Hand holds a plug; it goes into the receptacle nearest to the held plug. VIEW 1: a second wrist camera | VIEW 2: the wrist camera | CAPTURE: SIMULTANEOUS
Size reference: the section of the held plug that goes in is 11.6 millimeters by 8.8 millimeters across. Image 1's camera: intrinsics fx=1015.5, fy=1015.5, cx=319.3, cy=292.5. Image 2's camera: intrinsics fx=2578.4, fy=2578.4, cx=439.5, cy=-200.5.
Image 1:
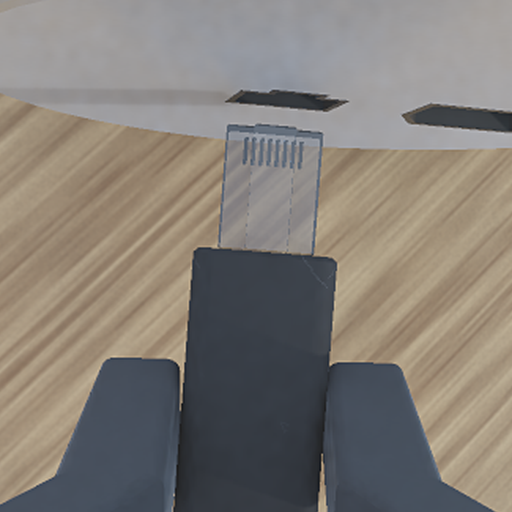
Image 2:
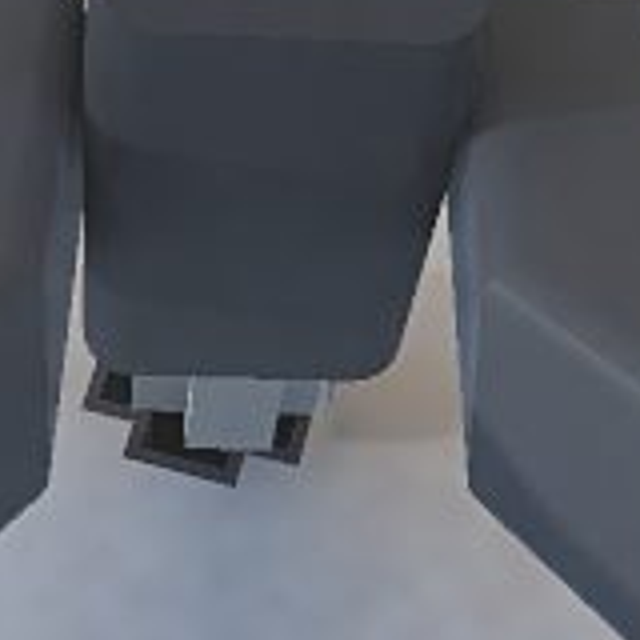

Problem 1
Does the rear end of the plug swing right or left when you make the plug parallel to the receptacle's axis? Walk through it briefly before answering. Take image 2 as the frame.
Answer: Tip at (230, 360)
30 mm back along its center line: (260, 150)
If it were straight, that would be at (237, 154)
The difference has a component of 23.7 px right
At about 19.96 px/mm, that's 23.7 / 19.96 = 1.2 mm
Its rear end leans asin(1.2 / 30) = 2° that way, so its tip points left
=> left
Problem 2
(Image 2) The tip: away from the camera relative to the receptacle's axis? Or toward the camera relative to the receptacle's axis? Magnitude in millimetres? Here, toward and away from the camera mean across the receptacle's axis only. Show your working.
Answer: Image 2: tip at (230, 360), receptacle at (209, 371)
Image 1: tip at (275, 131), receptacle at (286, 101)
Let g be the gap along the axis, d the offset away from image 2's camera, and s the offset to the right in image 2
s ≈ 1.3 mm
In image 2 it looks 0.6 mm out along the axis: 0.33 g + 0.94 d - 0.01 s = 0.6
In image 1 it looks 3.7 mm out along the axis: 0.98 g + 0.18 d = 3.7
Solving: g = 3.9 mm, d = -0.7 mm
=> toward, 0.7 mm
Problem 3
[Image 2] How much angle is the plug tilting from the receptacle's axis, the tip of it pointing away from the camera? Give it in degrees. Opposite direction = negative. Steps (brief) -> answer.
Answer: Tip at (230, 360)
30 mm back along its center line: (260, 150)
If it were straight, that would be at (237, 154)
The difference has a component of 4.6 px away from the camera
At about 18.34 px/mm, that's 4.6 / 18.34 = 0.3 mm
Its rear end leans asin(0.3 / 30) = 1° that way, so its tip points toward the camera
=> -1
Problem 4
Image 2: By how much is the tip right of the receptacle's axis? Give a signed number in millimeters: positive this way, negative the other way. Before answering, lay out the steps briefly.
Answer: Tip at (230, 360), receptacle at (209, 371)
Gap along the axis ≈ 3.9 mm
Pushed straight in, it lands at (229, 382)
Its miss has a component of 20.7 px right
Scale that way ≈ 16.36 px/mm
Offset = 20.7 / 16.36 = 1.3 mm
=> 1.3
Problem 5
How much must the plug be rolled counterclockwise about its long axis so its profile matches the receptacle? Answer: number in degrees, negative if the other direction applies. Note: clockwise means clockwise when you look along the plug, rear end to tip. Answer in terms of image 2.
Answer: -14
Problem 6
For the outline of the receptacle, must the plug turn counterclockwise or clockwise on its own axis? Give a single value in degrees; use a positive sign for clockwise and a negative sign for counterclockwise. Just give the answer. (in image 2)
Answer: 14
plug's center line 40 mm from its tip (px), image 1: (250, 454)
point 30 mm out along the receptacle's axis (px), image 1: (277, 343)
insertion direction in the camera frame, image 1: [0.04, -1.00, -0.01]
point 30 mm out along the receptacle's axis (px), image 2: (211, 172)
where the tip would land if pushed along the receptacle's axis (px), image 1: (276, 99)
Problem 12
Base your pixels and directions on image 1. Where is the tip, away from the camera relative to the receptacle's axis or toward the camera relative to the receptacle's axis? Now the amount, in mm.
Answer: toward, 0.7 mm
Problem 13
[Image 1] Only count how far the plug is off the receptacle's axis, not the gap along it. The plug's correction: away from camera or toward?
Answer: Away from the camera.
